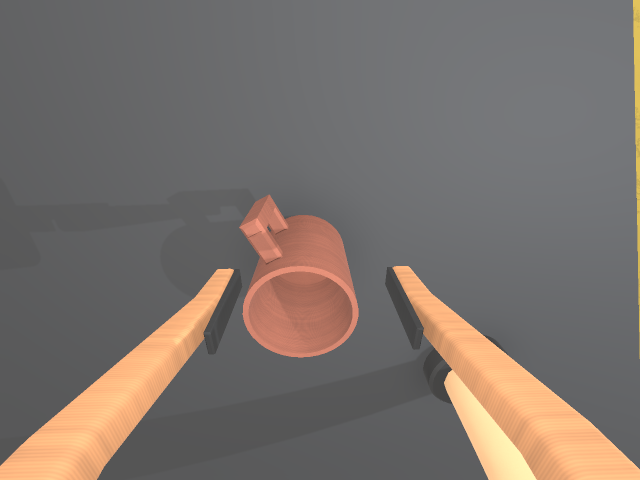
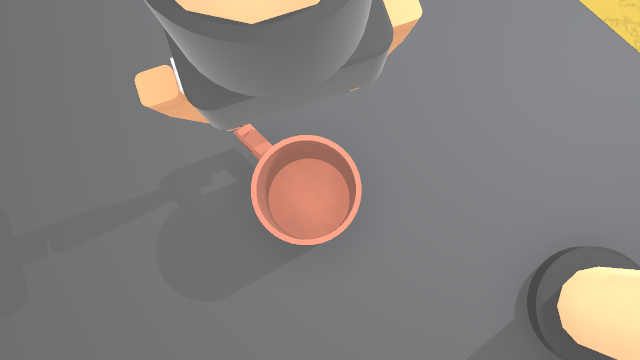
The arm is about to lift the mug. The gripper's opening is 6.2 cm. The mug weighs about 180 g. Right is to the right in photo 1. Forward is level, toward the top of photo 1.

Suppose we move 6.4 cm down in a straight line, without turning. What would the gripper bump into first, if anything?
The mug
